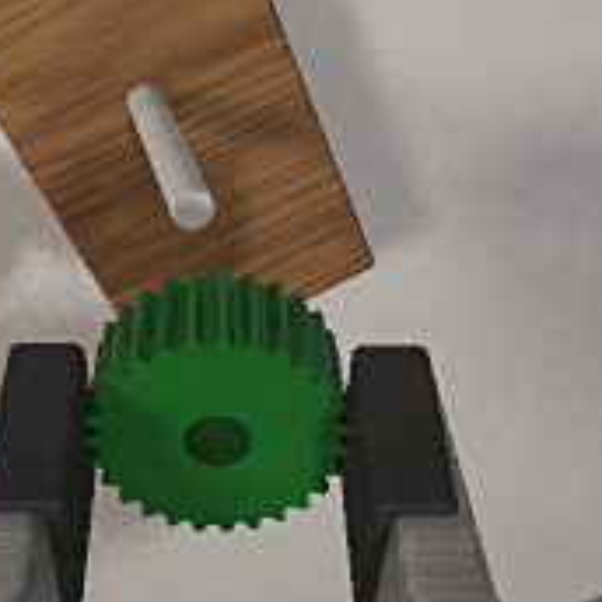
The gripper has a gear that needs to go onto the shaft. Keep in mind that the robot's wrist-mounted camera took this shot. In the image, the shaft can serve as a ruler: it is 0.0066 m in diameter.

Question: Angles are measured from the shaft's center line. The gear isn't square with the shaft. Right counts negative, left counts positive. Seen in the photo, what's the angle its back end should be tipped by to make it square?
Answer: -14.3°
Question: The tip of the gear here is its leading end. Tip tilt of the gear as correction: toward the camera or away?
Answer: As correction, the tip should be tilted 6.1° toward the camera.
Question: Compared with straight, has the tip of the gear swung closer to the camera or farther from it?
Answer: farther
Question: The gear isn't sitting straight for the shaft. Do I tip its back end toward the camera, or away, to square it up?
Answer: Away
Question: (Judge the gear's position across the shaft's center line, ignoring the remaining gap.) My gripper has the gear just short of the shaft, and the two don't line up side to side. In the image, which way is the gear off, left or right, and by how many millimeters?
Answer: Left, 4.9 mm
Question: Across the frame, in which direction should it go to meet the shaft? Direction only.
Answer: right
